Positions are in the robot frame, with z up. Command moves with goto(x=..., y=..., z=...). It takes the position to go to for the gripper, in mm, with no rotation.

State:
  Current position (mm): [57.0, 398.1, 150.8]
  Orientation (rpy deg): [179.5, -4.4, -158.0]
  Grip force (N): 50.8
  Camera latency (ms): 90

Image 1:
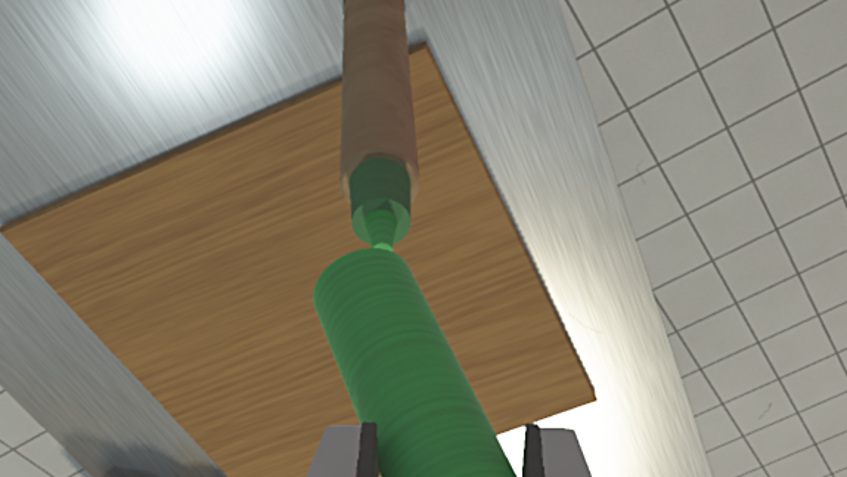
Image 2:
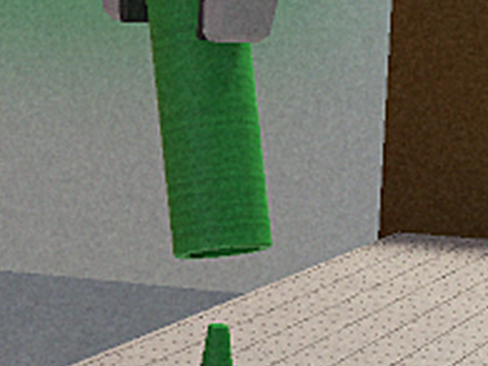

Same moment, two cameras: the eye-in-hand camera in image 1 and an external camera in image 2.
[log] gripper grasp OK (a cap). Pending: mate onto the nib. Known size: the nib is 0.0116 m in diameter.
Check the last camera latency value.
90 ms
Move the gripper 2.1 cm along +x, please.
goto(x=78.0, y=398.1, z=150.8)
